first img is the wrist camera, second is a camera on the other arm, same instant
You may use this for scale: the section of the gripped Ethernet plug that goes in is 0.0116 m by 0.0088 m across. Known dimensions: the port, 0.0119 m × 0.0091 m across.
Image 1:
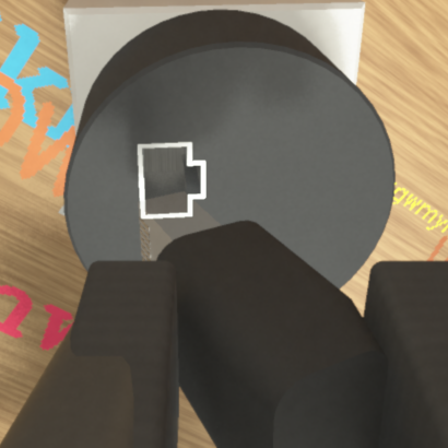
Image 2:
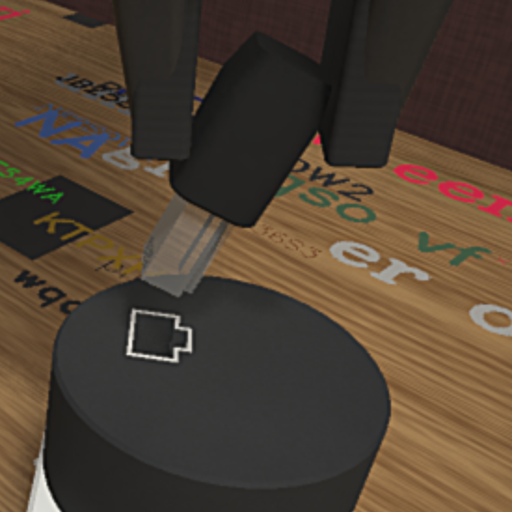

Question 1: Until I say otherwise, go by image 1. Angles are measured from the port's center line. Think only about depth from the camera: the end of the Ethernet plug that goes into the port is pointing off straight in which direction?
Away from the camera
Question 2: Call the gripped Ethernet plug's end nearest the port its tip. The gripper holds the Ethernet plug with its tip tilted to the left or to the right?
The tip is tilted to the left.
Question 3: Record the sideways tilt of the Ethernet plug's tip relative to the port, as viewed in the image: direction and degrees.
Left, 21°
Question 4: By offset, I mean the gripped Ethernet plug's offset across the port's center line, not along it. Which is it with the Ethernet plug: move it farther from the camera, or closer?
Move it closer to the camera, 1.1 mm.
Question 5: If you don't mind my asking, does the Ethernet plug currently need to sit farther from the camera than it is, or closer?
closer
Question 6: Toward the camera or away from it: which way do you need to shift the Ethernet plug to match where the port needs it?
Toward
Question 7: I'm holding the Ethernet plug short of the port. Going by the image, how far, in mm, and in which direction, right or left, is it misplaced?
0.9 mm, left
